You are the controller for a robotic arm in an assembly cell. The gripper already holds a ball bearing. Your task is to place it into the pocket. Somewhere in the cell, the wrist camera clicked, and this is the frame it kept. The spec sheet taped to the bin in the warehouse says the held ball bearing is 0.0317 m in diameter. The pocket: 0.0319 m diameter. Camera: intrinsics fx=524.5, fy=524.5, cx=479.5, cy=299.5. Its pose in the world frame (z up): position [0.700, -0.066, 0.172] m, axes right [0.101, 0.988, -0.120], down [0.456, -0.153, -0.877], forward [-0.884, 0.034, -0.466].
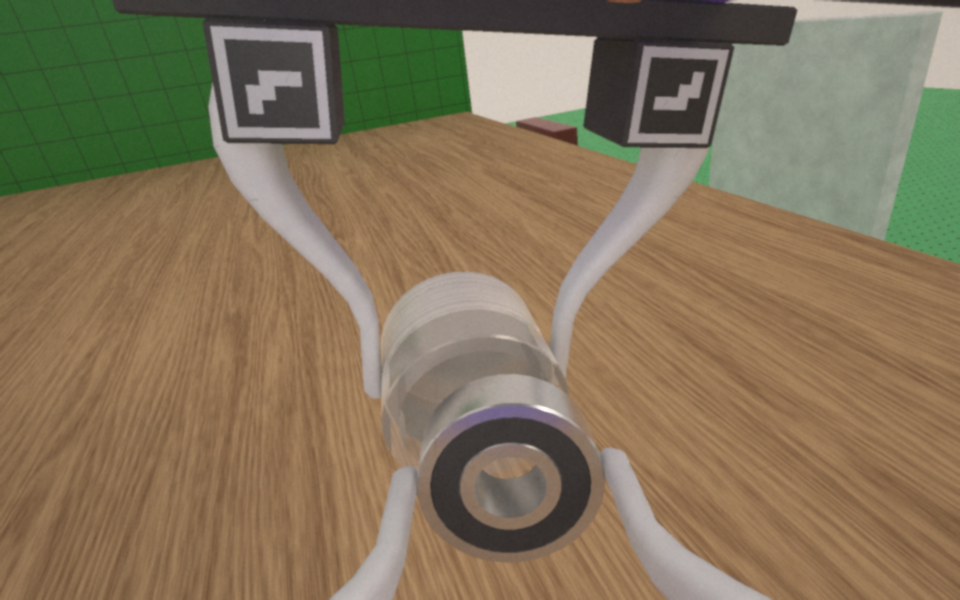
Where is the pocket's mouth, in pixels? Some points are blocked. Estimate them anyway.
(478, 418)
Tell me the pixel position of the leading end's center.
(507, 451)
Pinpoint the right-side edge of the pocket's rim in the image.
(553, 396)
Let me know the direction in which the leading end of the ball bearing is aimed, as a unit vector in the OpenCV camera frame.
[-0.01, -0.31, 0.95]
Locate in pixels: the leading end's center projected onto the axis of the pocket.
(488, 454)
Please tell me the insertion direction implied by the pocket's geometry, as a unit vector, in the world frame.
[-1.00, -0.07, 0.00]
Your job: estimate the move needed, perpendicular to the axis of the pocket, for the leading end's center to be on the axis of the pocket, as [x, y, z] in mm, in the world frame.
[0.2, -3.6, 0.3]
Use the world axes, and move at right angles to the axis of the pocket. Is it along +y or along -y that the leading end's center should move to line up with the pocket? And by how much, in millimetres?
-y, 3.6 mm
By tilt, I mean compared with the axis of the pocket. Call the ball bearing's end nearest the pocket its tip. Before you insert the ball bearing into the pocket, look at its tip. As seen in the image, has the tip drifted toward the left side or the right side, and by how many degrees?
The right side, 7 degrees
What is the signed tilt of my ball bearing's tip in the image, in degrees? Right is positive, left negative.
7°
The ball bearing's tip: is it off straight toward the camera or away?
Away, by 11°.
